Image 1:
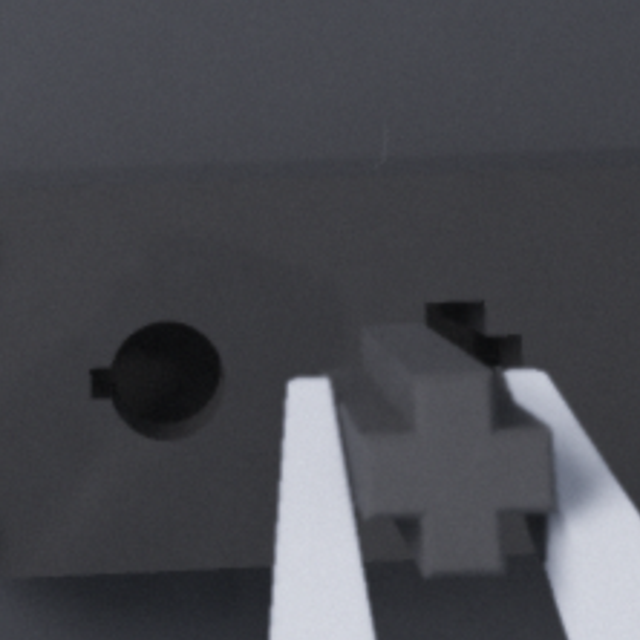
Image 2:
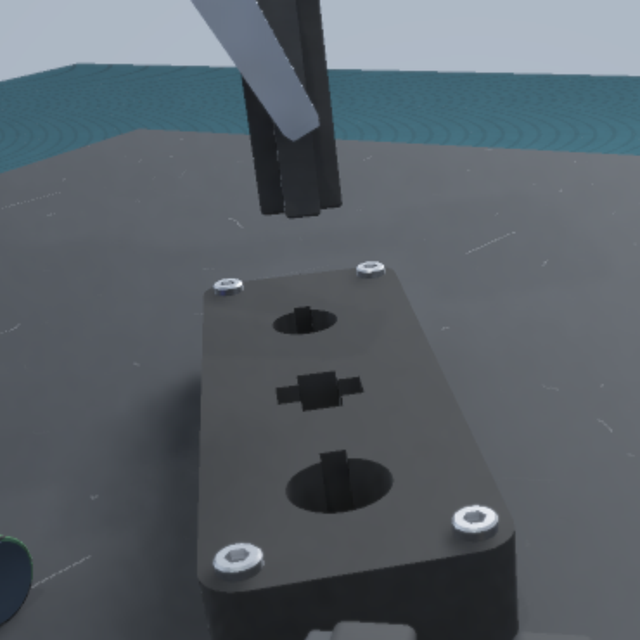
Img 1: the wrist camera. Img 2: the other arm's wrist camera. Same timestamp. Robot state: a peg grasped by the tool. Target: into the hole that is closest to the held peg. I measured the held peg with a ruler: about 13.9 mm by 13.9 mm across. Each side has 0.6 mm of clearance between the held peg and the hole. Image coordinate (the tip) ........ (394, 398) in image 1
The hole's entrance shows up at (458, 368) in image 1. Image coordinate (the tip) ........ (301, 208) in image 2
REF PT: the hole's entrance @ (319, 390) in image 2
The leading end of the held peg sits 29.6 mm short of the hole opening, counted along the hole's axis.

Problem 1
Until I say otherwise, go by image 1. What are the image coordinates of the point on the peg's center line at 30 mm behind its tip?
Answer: (443, 454)

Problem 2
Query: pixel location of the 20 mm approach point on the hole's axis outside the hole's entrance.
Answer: (495, 392)

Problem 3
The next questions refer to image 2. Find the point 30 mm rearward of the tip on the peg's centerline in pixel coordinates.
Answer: (277, 25)

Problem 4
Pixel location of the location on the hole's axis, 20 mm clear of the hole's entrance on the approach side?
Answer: (305, 283)

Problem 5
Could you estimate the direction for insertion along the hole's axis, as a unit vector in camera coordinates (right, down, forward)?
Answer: [0.05, 0.89, 0.46]

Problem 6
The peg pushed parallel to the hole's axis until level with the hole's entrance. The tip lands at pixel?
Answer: (320, 363)

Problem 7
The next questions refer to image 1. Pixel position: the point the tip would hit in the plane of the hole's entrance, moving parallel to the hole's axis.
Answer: (357, 361)

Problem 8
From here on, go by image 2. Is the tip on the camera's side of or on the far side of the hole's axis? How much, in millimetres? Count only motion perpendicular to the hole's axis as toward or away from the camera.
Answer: far side, 12 mm

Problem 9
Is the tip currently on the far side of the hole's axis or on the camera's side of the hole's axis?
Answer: far side

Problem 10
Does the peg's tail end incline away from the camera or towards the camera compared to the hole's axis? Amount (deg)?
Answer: away, 1.2°

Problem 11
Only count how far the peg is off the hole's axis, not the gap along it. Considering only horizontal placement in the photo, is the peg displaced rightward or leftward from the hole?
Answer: It's displaced rightward.

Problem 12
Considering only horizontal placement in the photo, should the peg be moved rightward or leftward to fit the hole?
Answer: It should be moved leftward.

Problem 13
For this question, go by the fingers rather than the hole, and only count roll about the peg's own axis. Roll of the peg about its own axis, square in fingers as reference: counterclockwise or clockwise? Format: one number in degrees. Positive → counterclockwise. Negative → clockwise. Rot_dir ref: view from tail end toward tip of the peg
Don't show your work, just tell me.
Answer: 0.0

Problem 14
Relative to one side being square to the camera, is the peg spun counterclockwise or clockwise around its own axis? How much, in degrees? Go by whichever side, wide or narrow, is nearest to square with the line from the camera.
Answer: counterclockwise, 2.2°
